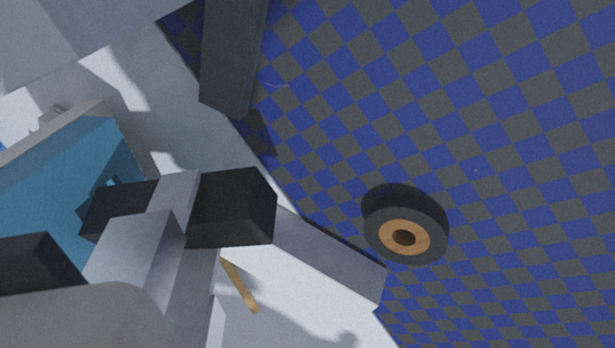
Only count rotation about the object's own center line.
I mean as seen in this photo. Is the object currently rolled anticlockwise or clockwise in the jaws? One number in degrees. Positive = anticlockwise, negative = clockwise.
+19.6
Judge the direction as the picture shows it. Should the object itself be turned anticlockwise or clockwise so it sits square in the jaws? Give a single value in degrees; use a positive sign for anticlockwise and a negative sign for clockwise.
-19.6
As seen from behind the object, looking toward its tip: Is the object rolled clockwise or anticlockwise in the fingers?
Anticlockwise
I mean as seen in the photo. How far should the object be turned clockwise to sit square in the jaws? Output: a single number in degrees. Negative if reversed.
+19.6
